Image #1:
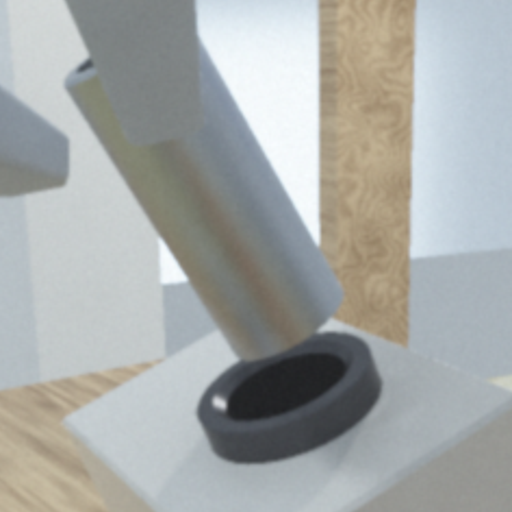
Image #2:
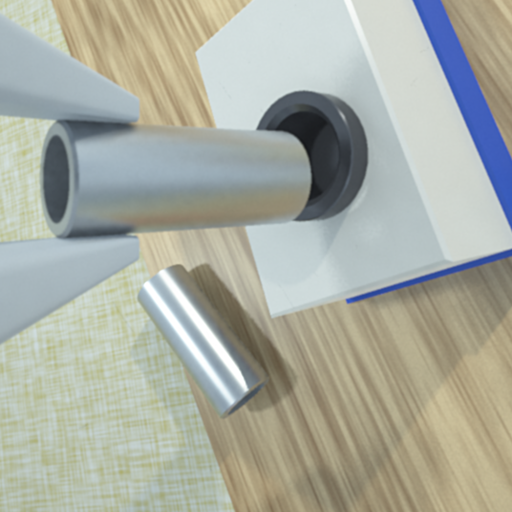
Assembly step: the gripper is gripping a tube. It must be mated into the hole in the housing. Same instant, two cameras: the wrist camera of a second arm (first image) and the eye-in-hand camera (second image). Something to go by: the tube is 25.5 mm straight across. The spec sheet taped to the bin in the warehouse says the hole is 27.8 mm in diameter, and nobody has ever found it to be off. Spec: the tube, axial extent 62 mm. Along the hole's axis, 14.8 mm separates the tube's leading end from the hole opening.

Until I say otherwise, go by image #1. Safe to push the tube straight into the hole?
Not yet. Tilt the tube's back end 9° to the right, pivoting on its tip. Shift the tube 5.6 mm to the left and 6.9 mm further from the camera. Then slide it straight in.
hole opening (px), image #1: (281, 379)
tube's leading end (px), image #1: (287, 320)
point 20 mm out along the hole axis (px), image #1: (248, 297)
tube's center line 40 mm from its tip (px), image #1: (185, 150)
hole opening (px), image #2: (296, 156)
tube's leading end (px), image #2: (279, 177)
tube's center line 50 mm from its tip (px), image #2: (109, 178)
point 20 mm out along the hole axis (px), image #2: (251, 154)
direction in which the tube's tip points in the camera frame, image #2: [0.82, -0.01, 0.57]
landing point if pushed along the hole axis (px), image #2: (312, 177)
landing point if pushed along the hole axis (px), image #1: (311, 382)
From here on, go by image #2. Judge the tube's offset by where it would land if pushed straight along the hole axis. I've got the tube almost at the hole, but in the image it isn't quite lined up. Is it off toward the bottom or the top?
bottom
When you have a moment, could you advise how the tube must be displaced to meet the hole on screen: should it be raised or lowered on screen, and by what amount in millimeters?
Raised, 6.4 mm
